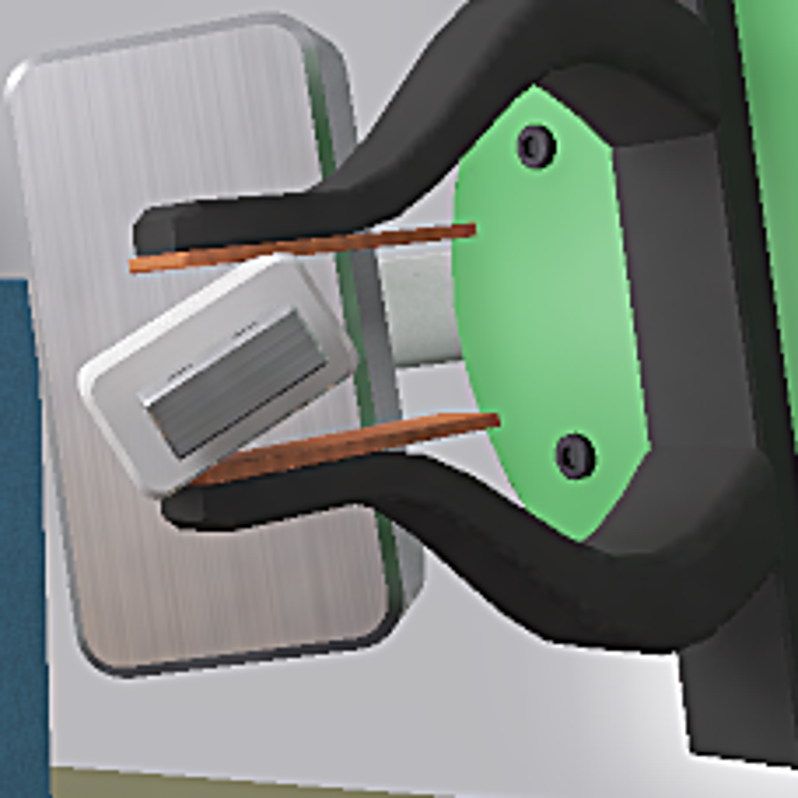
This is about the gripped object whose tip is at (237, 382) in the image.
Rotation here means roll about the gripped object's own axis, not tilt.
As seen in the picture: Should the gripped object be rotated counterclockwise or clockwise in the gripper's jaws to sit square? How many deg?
clockwise, 26 degrees
